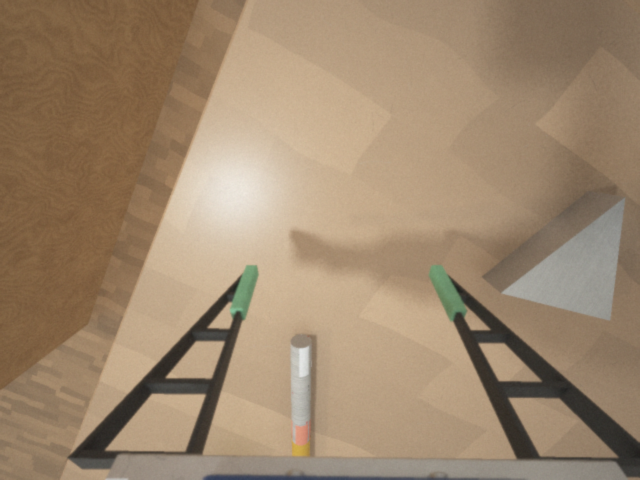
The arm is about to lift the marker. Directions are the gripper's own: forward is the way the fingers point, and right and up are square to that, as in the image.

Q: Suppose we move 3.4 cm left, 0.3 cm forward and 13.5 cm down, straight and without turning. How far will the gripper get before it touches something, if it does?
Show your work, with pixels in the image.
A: Path of the gripper's tip: [343, 270] to [294, 395]
Height above the table: 4.6 cm to 0.8 cm
Nothing is in the way.
Answer: All the way
